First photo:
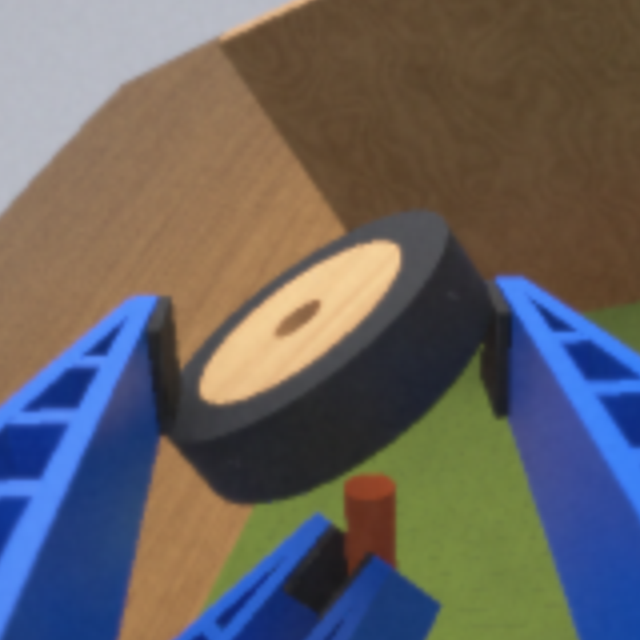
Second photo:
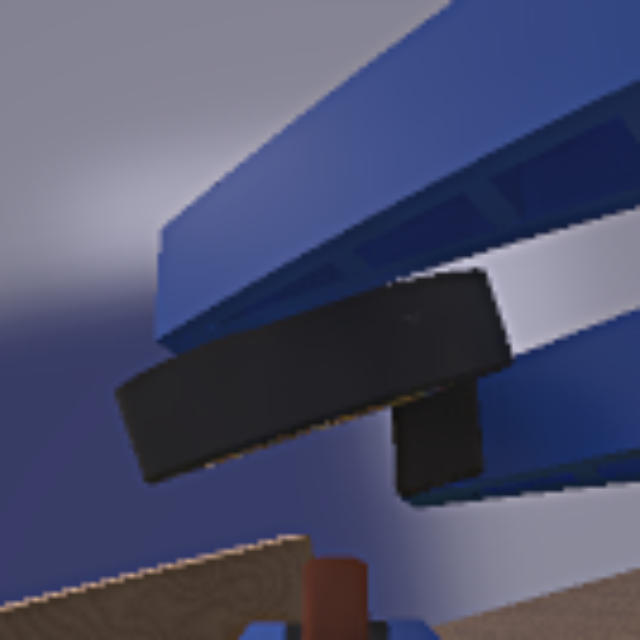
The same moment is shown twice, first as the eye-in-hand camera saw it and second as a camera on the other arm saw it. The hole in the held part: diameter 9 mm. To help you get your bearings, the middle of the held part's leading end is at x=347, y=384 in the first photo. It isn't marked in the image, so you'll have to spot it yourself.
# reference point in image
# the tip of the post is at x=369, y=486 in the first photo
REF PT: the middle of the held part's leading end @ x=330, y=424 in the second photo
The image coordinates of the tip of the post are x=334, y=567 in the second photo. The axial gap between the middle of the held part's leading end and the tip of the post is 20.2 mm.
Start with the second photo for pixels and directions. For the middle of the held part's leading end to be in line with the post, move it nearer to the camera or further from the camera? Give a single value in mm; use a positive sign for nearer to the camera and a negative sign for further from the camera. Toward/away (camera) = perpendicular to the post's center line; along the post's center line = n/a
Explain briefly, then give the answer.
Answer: The second photo: leading end at x=330, y=424, post at x=334, y=567
The first photo: leading end at x=347, y=384, post at x=369, y=486
Let g be the gap along the axis, d the offset away from the second photo's camera, and s the offset to the right in the second photo
s ≈ 0.0 mm
In the second photo it looks 20.0 mm out along the axis: 0.93 g - 0.38 d = 20.0
In the first photo it looks -2.9 mm across the axis (right is positive): 0.81 d + 0.58 s = -2.9
Solving: g = 20.0 mm, d = -3.6 mm
Final answer: -3.6
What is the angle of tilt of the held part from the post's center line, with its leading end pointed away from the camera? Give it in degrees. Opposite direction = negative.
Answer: +28
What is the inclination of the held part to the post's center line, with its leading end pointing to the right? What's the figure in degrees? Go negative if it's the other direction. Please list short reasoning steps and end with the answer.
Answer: Leading end at x=330, y=424
10 mm back along its center line: x=308, y=356
If it were straight, that would be at x=328, y=363
The difference has a component of 20.2 px to the left
At about 7.14 px/mm, that's 20.2 / 7.14 = 2.8 mm
Its back end leans asin(2.8 / 10) = 16° that way, so its leading end points to the right
Final answer: +16
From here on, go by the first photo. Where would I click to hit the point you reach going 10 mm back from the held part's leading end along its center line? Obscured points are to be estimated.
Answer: x=311, y=336
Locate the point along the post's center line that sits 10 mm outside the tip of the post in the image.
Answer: x=367, y=434
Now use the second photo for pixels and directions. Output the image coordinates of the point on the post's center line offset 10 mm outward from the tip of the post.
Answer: x=332, y=500
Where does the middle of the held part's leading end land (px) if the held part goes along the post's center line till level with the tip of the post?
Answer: x=334, y=557
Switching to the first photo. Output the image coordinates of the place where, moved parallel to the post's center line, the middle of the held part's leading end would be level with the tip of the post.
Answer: x=352, y=493
